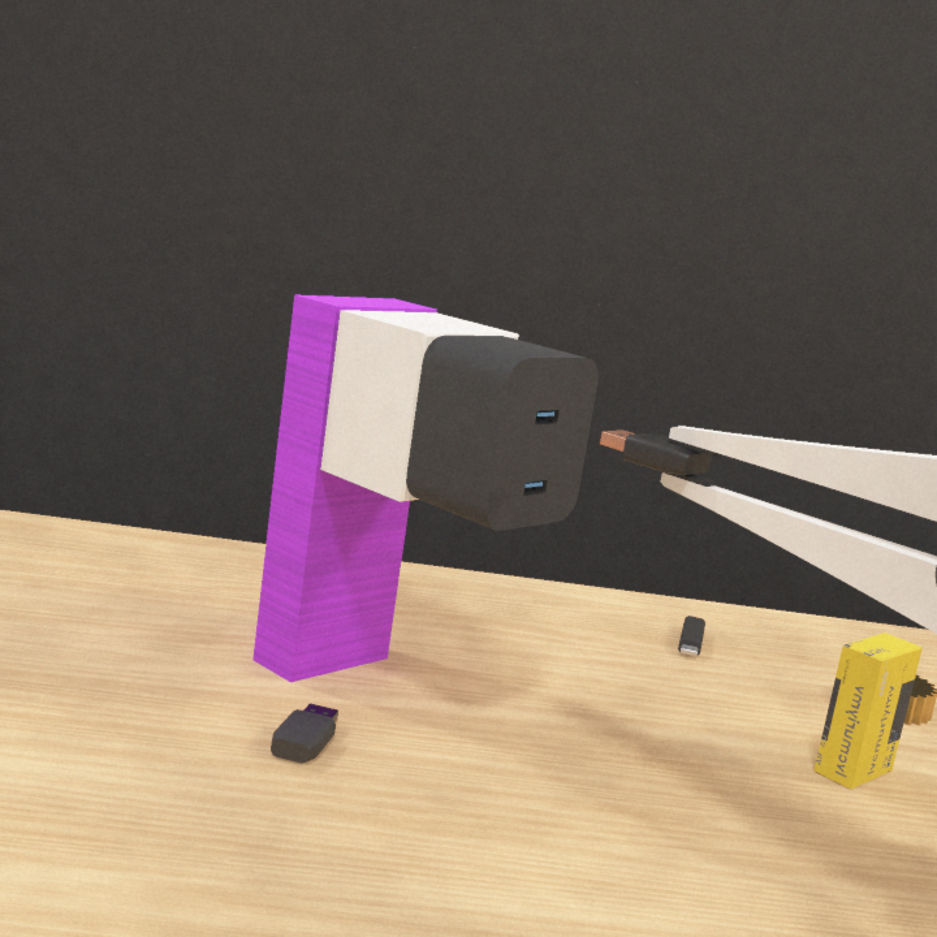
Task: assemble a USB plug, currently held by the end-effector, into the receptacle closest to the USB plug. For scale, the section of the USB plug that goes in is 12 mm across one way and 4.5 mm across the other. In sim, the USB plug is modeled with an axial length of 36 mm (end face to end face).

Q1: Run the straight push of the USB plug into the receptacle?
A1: Yes. It's lined up and straight, so slide it straight in.
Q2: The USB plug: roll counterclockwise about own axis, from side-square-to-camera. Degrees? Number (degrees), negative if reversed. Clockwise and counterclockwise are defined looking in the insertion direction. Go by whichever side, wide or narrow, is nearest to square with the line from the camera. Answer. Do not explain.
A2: 13
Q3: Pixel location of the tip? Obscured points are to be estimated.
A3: (611, 436)
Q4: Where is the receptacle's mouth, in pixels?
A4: (547, 417)
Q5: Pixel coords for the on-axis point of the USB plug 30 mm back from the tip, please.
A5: (683, 459)
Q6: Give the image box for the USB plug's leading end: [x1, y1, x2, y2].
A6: [599, 429, 622, 444]
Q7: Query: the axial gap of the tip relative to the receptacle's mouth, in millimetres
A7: 28.9 mm
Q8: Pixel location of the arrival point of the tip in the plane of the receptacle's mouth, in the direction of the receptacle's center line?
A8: (547, 417)
